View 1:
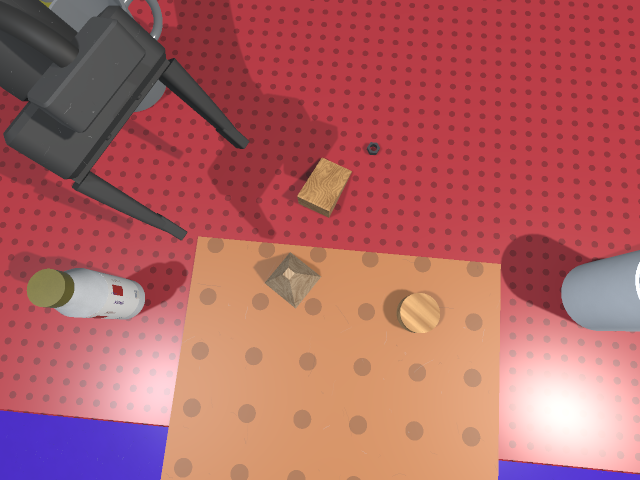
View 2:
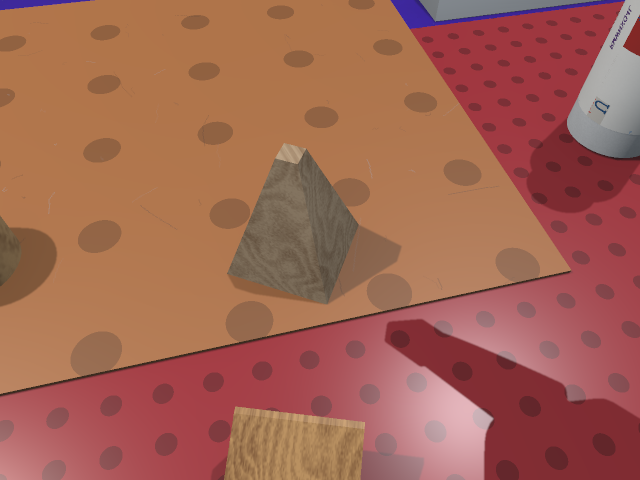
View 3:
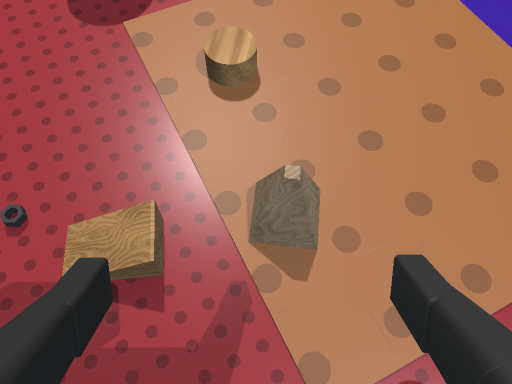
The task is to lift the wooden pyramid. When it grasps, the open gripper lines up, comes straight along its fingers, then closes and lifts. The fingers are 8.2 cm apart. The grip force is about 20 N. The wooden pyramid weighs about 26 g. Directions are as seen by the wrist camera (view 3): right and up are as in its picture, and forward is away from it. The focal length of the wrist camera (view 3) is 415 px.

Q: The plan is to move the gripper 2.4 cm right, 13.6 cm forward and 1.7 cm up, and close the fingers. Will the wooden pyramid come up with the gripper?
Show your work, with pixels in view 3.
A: Open fingertips: (225, 205) and (358, 204)
Their height above the table: 1.8 cm
Way in: clear.
The fingers overlap it by 1.9 cm from their tips.
Width at the pads: 3.4 cm
Once gripped, the pads press on it about 20° from head-on.
Weight: about 26 g
Center of mass: (287, 203)
The pads can hold that.
Answer: Yes

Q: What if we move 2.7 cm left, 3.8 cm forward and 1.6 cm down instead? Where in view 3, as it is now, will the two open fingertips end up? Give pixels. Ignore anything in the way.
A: (76, 300) and (290, 298)

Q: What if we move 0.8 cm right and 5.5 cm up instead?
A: (138, 91) and (418, 90)
